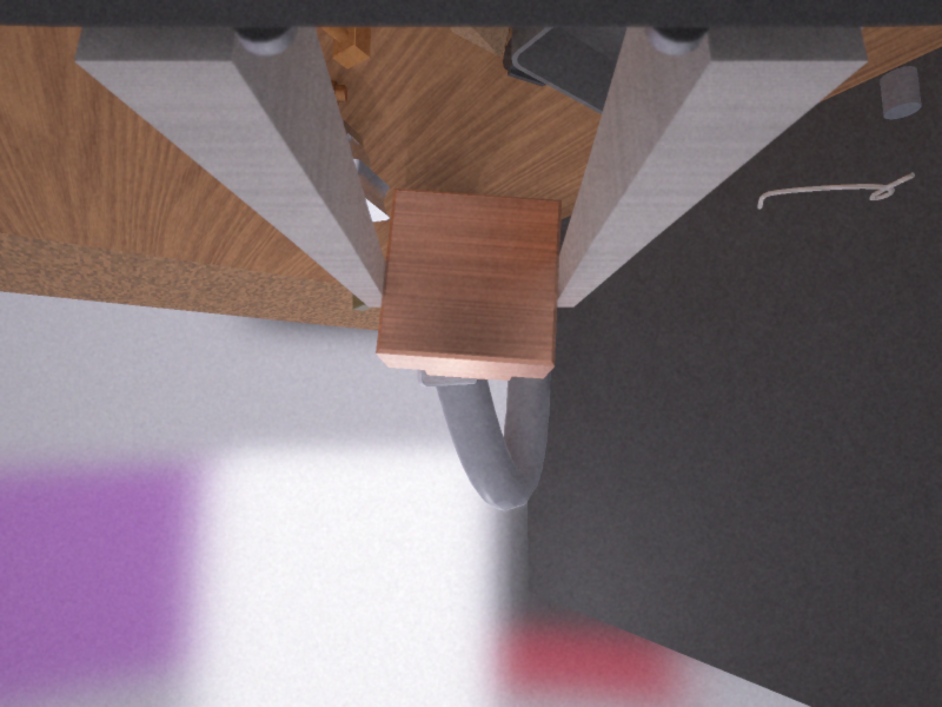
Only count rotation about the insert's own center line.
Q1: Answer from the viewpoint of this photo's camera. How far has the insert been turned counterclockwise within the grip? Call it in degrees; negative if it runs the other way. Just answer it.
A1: -4

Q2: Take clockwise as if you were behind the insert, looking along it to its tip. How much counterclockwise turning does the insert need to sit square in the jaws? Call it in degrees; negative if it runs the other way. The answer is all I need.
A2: 4

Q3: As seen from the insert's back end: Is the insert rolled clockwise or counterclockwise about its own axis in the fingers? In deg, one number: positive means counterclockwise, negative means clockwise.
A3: -4

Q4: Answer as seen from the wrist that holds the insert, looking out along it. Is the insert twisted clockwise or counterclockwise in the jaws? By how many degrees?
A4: clockwise, 4°
